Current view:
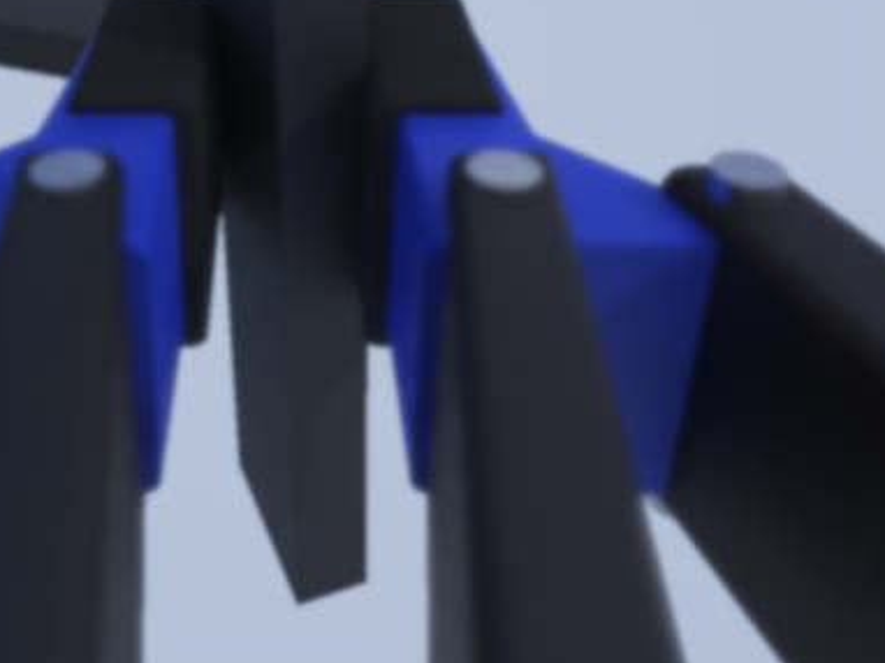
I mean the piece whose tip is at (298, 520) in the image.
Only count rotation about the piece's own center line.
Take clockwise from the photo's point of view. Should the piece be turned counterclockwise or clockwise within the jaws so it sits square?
Clockwise
